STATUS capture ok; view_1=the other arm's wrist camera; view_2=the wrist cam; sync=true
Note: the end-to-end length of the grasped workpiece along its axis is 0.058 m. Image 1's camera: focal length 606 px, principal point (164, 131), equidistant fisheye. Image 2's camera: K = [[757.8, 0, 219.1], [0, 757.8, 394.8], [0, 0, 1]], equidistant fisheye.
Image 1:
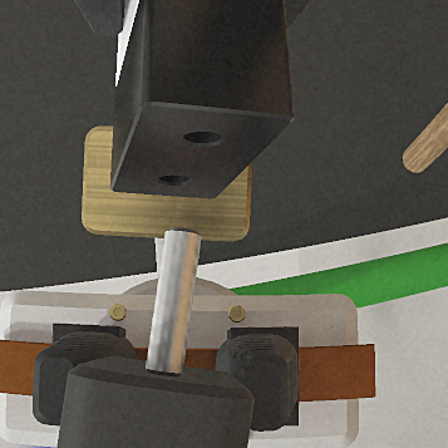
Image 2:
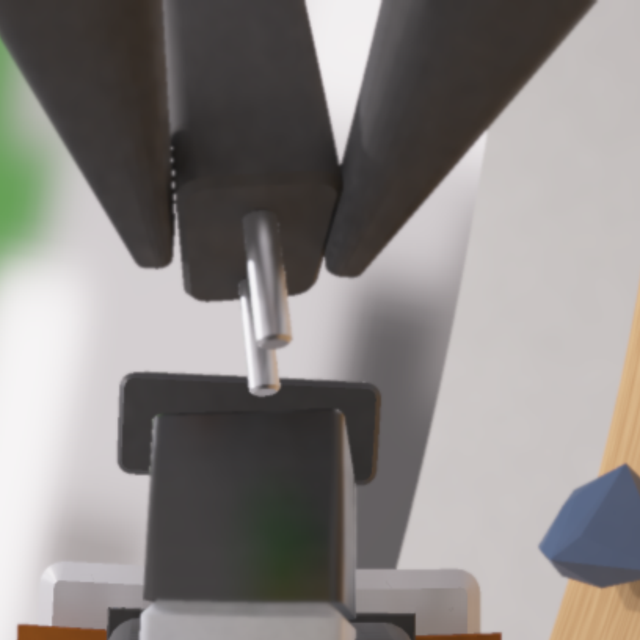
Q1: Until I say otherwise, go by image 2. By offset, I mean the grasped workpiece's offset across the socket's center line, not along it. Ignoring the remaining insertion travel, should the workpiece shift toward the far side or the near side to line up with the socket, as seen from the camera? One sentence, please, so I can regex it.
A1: It should shift toward the near side.
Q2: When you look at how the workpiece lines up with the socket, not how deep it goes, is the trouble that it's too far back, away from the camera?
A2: Yes
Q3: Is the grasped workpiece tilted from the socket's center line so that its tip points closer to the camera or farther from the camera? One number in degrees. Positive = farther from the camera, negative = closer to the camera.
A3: +3
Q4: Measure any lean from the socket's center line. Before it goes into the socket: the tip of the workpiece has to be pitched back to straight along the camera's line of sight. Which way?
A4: Toward the lens
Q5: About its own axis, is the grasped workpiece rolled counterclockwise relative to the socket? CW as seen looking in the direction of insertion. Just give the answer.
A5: yes
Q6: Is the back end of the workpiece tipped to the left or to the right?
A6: left
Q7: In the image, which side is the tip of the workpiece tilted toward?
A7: Right
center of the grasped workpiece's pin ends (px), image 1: (183, 242)
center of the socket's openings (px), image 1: (187, 162)
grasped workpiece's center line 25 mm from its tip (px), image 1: (157, 424)
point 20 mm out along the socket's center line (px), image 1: (185, 299)
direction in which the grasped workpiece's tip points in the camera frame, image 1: [0.14, -0.94, 0.32]
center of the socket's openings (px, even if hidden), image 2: (271, 458)
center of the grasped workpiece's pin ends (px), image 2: (269, 370)
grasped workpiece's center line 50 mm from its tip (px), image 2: (234, 72)
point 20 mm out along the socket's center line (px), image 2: (274, 309)
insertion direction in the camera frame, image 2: [-0.04, 0.94, -0.33]
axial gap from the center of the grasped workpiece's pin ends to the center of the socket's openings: 12.4 mm
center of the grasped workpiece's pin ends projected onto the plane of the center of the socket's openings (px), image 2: (267, 463)
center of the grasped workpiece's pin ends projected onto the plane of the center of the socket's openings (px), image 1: (184, 156)
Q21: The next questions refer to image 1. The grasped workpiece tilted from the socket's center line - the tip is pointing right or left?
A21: right
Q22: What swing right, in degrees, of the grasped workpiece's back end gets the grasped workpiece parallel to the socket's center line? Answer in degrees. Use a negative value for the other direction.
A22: +7
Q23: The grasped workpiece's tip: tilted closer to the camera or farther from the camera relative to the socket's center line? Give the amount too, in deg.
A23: closer, 2°
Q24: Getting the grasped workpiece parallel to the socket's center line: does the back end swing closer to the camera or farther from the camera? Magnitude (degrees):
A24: closer, 2°
